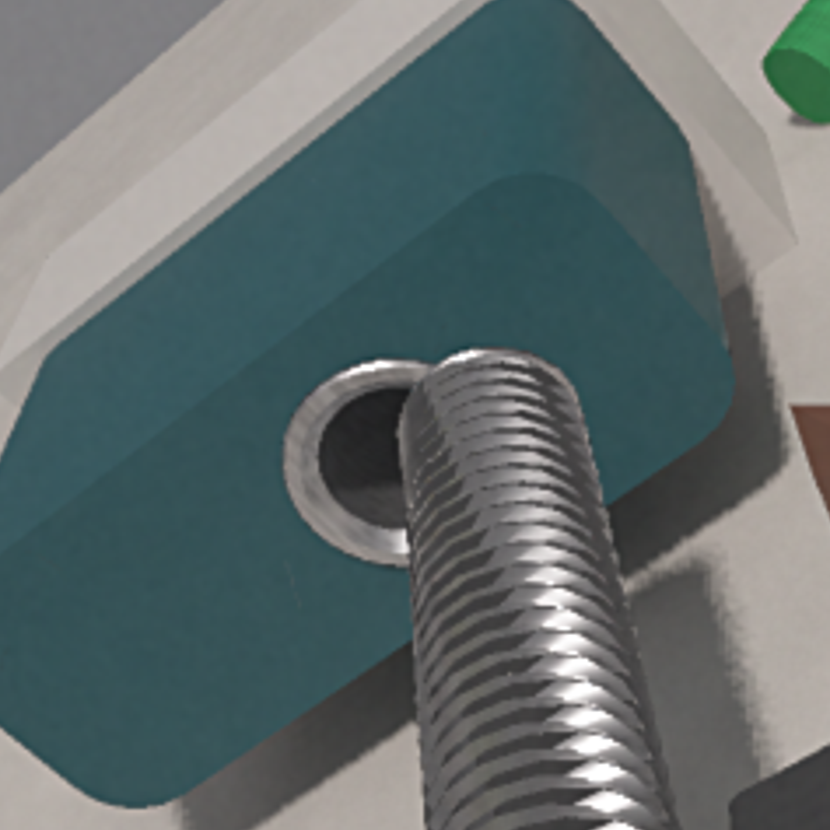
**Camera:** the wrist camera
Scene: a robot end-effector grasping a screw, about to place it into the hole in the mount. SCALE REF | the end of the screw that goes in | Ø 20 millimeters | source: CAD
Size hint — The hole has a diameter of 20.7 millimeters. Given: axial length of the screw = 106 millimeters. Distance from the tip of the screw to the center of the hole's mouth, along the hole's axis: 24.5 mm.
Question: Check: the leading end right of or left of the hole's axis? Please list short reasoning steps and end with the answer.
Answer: Leading end at (491, 424), hole at (401, 468)
Gap along the axis ≈ 24.5 mm
Pushed straight in, it lands at (494, 318)
Its miss has a component of 82.0 px right
Scale that way ≈ 8.44 px/mm
Offset = 82.0 / 8.44 = 9.7 mm
Answer: right

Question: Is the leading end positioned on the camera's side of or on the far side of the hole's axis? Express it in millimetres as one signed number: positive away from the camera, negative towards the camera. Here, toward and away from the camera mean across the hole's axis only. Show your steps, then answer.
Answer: Leading end at (491, 424), hole at (401, 468)
Gap along the axis ≈ 24.5 mm
Pushed straight in, it lands at (494, 318)
Its miss has a component of 156.7 px towards the camera
Scale that way ≈ 7.32 px/mm
Offset = 156.7 / 7.32 = 21.4 mm
Answer: -21.4

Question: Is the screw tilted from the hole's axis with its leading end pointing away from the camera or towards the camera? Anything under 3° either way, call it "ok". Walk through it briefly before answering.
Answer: If it were straight, the screw would be seen about 30° from end-on
It's seen about 31° from end-on
Its tail end leans 31 - 30 = 1° away from the camera, so its leading end points towards the camera
Answer: ok

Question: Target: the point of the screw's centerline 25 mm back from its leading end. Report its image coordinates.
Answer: (511, 559)

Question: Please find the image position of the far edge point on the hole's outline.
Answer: (397, 539)

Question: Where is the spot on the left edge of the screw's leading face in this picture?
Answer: (405, 422)

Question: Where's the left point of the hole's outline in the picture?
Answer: (316, 463)

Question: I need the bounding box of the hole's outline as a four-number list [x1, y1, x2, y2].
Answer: [316, 394, 486, 539]

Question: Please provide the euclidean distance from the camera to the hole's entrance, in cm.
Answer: 23.7 cm

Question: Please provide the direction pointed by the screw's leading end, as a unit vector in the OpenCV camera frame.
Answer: [-0.12, -0.51, 0.85]

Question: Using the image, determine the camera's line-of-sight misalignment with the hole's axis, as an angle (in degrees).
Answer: 32°
